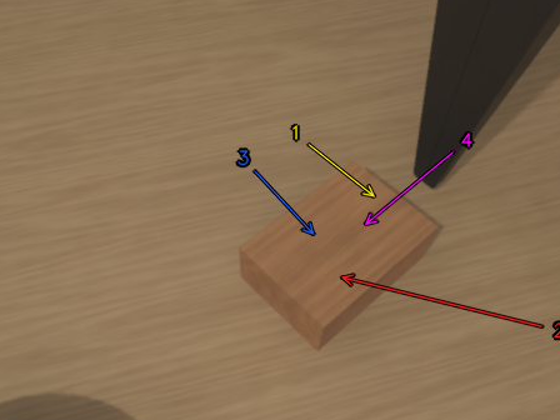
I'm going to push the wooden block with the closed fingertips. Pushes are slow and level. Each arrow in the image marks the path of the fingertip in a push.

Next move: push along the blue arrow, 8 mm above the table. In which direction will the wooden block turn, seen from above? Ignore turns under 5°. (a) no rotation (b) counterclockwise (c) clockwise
a
